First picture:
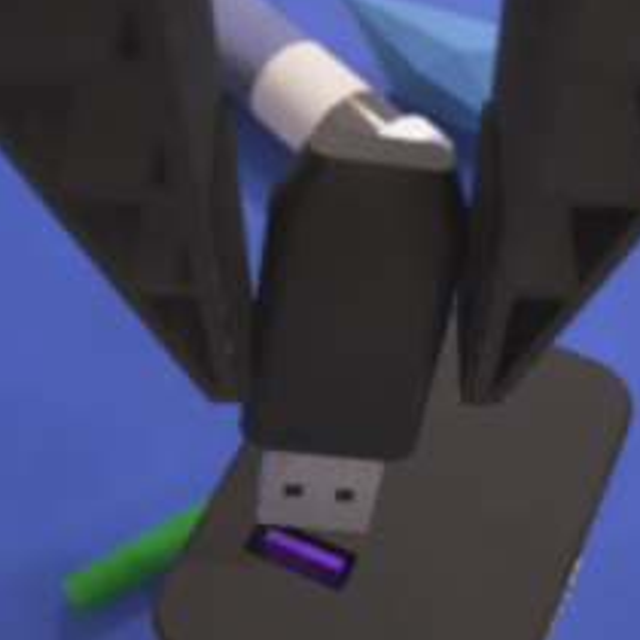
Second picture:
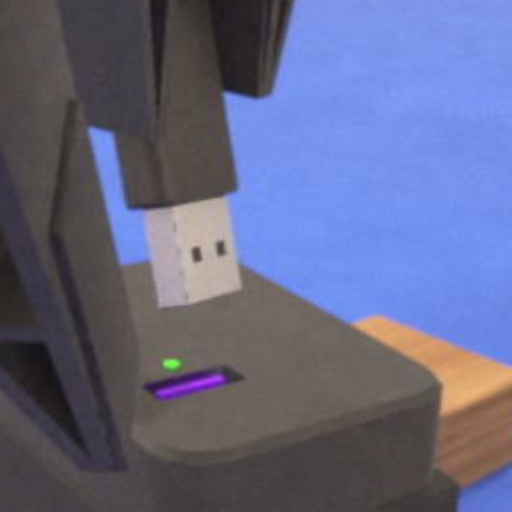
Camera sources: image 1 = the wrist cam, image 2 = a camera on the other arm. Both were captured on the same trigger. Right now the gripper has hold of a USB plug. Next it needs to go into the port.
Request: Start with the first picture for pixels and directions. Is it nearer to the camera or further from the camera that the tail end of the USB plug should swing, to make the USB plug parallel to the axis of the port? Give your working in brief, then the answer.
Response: If it were straight, the USB plug would be seen about 25° from end-on
It's seen about 43° from end-on
Its tail end leans 43 - 25 = 18° further from the camera, so its lower end points nearer to the camera
=> nearer
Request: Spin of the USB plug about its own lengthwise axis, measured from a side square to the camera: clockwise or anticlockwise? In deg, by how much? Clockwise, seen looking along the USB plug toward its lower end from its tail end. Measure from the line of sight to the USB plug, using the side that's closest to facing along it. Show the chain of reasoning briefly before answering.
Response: Across its lower end, its midline runs from [256, 508] to [366, 519]
Square to the camera, that would run from [257, 503] to [366, 524]
So it's rolled about 8° anticlockwise
=> anticlockwise, 8 degrees
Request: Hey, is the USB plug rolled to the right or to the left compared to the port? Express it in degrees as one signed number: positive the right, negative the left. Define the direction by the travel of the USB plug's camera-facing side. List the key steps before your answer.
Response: Across its lower end, its midline runs from [256, 508] to [366, 519]
Matched to the port, that would run from [262, 492] to [362, 535]
So it's rolled about 24° to the right
=> 24
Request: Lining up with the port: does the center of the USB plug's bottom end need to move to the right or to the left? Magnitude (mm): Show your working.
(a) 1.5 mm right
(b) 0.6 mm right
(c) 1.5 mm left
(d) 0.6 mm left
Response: Lower end at [311, 514], port at [300, 552]
Gap along the axis ≈ 10.6 mm
Pushed straight in, it lands at [313, 552]
Its miss has a component of 12.6 px to the right
Scale that way ≈ 8.65 px/mm
Offset = 12.6 / 8.65 = 1.5 mm
=> c
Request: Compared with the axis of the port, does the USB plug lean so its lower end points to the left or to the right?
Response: left
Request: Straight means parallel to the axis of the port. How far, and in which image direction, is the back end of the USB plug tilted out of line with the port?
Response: 9° to the right
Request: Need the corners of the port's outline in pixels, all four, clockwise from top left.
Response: [262, 513], [359, 555], [340, 593], [242, 549]
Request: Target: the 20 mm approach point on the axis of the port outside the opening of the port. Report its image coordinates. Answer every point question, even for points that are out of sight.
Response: [295, 475]
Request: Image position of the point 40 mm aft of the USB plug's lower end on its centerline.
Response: [373, 198]
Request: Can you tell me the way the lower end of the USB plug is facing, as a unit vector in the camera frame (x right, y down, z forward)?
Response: [-0.15, 0.76, 0.63]
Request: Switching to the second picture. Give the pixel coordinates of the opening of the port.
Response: [194, 382]
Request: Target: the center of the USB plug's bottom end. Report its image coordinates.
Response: [201, 299]
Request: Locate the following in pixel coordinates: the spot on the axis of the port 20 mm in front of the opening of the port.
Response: [197, 229]
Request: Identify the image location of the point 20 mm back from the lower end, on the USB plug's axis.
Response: [173, 134]
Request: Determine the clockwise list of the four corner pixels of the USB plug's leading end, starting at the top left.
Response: [158, 309], [213, 293], [243, 290], [189, 306]
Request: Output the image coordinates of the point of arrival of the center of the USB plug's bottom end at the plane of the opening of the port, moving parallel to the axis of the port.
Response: [199, 377]
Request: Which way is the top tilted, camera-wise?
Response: Away from the camera.
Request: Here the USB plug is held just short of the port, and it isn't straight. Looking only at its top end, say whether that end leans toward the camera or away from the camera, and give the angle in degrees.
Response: Away from the camera, 17°
